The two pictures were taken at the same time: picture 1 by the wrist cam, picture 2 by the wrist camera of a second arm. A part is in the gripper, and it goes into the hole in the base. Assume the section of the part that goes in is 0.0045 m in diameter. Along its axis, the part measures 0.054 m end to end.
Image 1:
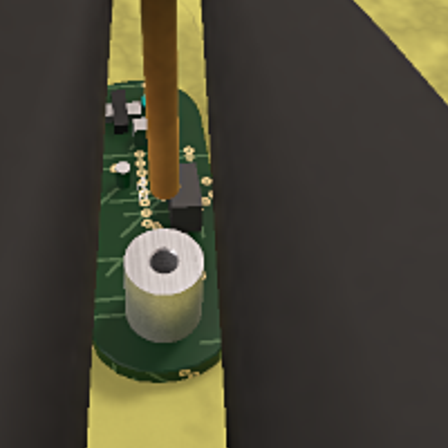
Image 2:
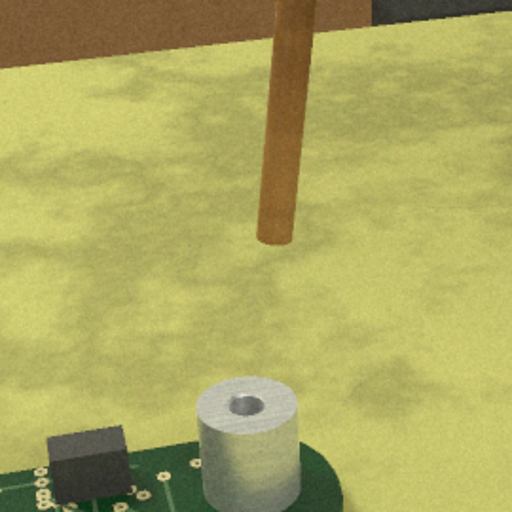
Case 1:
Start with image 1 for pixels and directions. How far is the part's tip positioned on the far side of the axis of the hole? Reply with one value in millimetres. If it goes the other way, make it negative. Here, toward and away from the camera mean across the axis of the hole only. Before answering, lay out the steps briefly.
Image 1: tip at (164, 187), hole at (163, 260)
Image 2: tip at (274, 237), hole at (246, 404)
Let g be the gap along the axis, d the offset away from image 1's camera, and s the offset to the right in image 1
s ≈ 0.1 mm
In image 1 it looks 10.7 mm out along the axis: 0.6 g + 0.8 d = 10.7
In image 2 it looks 20.2 mm out along the axis: 0.83 g - 0.04 d + 0.56 s = 20.2
Solving: g = 24.0 mm, d = -4.7 mm
=> -4.7
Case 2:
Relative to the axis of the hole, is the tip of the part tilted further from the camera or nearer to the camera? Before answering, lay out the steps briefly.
If it were straight, the part would be seen about 41° from end-on
It's seen about 34° from end-on
Its upper end leans 41 - 34 = 7° nearer to the camera, so its tip points further from the camera
=> Further
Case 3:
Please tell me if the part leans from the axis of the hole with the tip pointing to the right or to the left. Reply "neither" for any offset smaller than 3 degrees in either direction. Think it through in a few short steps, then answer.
Tip at (164, 187)
30 mm back along its center line: (160, 55)
If it were straight, that would be at (165, 35)
The difference has a component of 5.5 px to the left
At about 7.65 px/mm, that's 5.5 / 7.65 = 0.7 mm
Its upper end leans asin(0.7 / 30) = 1° that way, so its tip points to the right
=> neither
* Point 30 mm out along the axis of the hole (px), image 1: (164, 136)
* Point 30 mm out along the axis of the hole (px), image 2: (233, 197)
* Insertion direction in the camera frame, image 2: [0.07, 0.88, 0.47]
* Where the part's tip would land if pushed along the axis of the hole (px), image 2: (282, 400)
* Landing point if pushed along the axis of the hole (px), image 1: (164, 284)
